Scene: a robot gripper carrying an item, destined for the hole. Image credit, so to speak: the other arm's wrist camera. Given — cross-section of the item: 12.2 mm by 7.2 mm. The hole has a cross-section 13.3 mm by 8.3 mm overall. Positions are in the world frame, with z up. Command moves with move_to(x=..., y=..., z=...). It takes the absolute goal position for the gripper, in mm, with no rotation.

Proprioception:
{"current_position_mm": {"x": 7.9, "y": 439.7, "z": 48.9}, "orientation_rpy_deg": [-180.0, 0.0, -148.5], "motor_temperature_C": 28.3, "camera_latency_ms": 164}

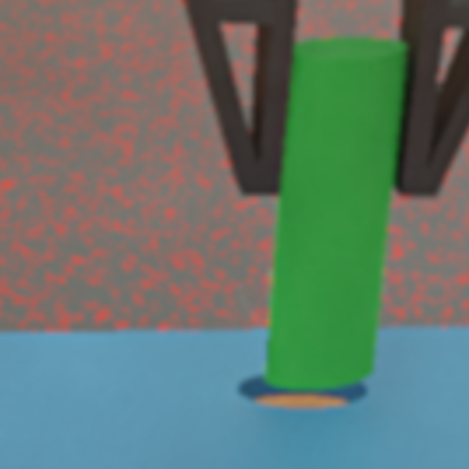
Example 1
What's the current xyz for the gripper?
{"x": 7.9, "y": 439.7, "z": 48.9}
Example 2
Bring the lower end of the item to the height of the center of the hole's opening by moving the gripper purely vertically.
move_to(x=7.9, y=439.7, z=47.1)
